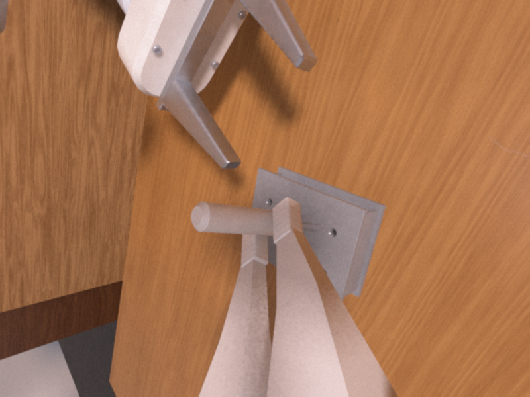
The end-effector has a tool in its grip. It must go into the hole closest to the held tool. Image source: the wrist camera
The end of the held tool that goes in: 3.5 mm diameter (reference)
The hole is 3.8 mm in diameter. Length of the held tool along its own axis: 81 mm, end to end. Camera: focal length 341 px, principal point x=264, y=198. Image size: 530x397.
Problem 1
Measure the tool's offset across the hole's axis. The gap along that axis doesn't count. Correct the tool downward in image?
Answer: Yes
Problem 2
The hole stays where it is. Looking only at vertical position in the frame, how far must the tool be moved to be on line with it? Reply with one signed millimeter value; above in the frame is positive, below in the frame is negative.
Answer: -3.6 mm
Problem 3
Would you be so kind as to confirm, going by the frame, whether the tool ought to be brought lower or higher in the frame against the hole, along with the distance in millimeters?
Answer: Lower, 3.6 mm
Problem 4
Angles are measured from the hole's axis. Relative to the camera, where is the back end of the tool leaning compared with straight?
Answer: Toward the camera
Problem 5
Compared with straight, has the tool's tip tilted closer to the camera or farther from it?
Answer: Farther from the camera.
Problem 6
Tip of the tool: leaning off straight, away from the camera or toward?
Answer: Away
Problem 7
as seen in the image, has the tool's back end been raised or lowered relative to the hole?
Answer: it's been raised.
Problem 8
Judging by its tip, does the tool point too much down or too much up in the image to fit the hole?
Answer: down
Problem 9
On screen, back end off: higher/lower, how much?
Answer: Higher, 12°
